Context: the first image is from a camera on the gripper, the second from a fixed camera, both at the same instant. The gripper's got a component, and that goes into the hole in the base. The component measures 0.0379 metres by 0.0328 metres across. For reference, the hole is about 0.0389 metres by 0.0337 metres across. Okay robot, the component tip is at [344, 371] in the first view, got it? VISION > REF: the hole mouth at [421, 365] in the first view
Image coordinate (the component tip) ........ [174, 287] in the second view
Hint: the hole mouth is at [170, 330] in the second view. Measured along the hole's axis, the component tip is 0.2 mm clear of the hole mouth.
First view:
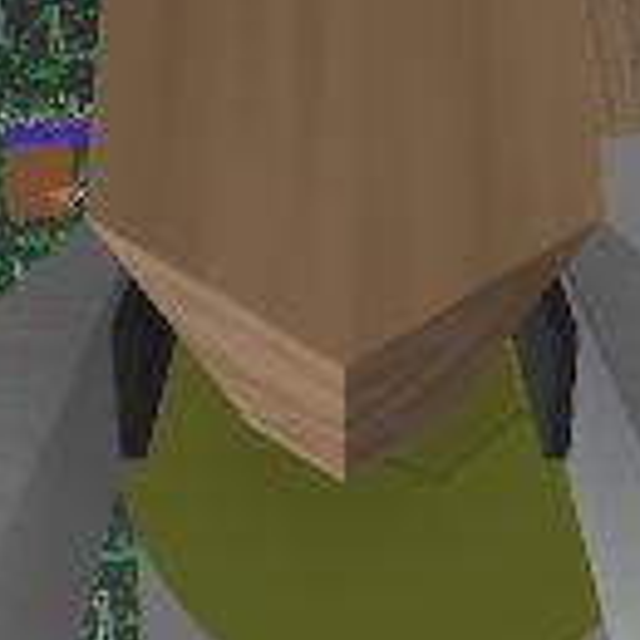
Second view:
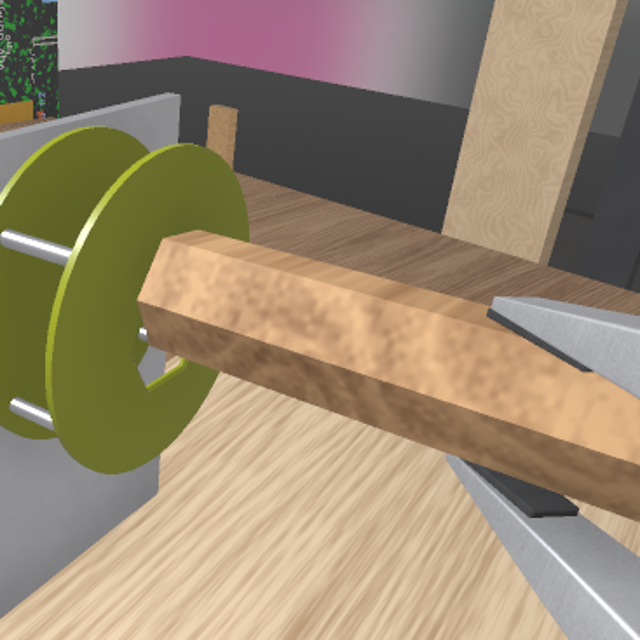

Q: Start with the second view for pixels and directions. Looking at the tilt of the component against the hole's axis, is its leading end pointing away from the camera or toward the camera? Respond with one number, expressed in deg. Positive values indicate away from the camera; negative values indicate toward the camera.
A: 0
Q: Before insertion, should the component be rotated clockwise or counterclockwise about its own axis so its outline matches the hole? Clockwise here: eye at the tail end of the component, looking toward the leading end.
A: counterclockwise
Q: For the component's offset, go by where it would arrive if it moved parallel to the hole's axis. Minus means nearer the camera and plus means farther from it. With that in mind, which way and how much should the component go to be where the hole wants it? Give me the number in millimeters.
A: +6.0 mm
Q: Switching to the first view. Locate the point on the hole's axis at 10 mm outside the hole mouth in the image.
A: [425, 357]
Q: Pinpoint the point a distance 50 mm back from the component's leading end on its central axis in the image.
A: [344, 322]
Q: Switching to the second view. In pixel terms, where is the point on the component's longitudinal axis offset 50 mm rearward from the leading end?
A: [326, 335]
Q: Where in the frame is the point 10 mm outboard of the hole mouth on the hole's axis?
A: [197, 339]
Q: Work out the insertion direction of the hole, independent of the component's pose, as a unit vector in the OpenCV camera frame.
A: [-0.79, -0.34, 0.51]
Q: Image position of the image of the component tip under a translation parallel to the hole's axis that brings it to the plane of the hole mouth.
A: [173, 287]
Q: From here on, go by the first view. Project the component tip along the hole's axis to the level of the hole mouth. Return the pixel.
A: [344, 371]
